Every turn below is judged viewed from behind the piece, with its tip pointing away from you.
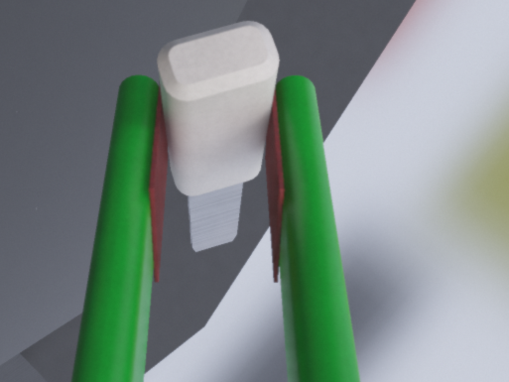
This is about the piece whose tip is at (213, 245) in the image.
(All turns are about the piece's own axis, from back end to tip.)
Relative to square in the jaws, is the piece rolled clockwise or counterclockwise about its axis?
Counterclockwise
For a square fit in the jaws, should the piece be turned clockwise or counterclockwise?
Clockwise
